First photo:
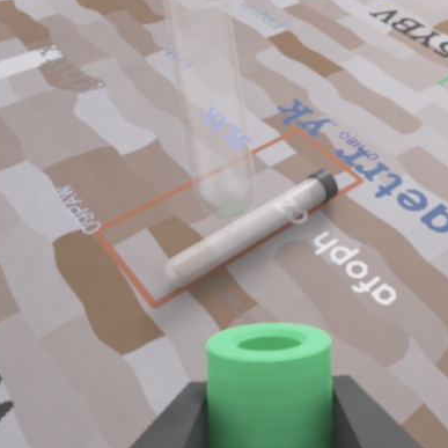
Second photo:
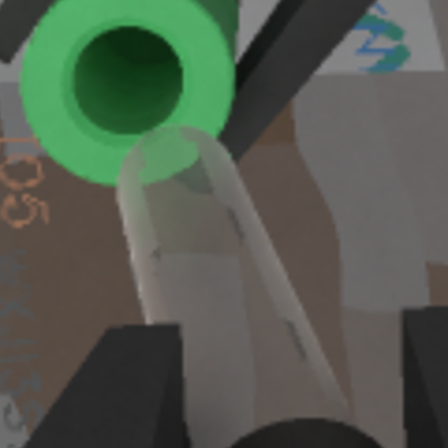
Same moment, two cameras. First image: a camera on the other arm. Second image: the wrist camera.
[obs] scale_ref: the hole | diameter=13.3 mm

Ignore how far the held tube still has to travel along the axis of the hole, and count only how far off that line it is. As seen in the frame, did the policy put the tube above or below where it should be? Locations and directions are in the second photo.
Below
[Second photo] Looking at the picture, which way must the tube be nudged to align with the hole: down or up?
Up
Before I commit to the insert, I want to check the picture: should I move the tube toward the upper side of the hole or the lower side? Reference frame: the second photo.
Move it toward the upper side in the picture.
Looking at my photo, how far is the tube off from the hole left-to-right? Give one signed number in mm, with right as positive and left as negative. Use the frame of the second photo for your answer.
+6.5 mm
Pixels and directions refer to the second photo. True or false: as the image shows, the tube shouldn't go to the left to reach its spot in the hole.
False
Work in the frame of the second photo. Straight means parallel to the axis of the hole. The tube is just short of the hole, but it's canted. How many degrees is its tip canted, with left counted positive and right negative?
+8.4°
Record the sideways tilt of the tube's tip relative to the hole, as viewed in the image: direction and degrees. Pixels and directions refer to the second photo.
Left, 8.4°
